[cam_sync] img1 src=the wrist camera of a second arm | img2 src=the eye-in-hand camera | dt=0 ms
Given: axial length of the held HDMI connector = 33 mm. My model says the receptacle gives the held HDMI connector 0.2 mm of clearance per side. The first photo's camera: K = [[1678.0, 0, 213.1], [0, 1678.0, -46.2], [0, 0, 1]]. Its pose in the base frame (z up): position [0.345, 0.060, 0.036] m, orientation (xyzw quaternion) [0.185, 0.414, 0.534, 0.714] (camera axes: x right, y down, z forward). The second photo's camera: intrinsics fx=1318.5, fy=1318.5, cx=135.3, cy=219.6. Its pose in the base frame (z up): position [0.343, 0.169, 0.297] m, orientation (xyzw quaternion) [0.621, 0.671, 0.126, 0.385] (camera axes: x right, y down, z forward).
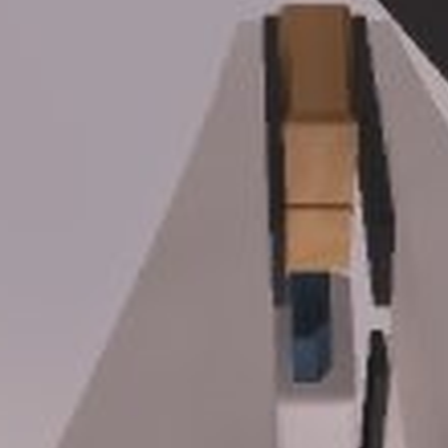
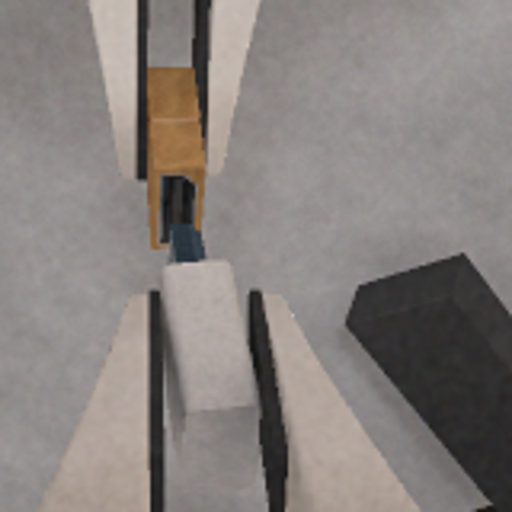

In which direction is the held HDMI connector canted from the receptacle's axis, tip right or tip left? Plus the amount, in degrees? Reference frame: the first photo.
4° left

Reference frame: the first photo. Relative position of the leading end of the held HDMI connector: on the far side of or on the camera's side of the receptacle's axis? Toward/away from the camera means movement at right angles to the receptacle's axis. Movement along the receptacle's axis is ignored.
Camera's side

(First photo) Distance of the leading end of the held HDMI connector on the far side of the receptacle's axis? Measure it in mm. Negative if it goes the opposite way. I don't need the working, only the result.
-2.1

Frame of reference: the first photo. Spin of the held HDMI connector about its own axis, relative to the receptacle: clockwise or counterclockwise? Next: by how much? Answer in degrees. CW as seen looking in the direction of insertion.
1° counterclockwise
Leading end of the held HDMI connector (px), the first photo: [309, 286]
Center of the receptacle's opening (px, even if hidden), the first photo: [311, 209]
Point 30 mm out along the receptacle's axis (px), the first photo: [304, 367]
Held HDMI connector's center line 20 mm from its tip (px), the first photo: [316, 387]
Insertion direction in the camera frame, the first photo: [-0.01, -0.75, -0.66]
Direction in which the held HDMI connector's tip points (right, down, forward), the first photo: [-0.08, -0.75, -0.66]
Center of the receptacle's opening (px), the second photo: [177, 209]
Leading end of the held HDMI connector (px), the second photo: [184, 255]
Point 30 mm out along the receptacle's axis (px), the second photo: [193, 369]
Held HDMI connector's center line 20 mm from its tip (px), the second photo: [205, 366]
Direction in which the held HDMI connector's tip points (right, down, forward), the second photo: [-0.11, -0.72, 0.69]
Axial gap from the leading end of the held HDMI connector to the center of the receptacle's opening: 11.2 mm
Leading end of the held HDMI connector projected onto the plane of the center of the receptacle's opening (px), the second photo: [178, 200]
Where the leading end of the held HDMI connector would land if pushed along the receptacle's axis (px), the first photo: [312, 223]
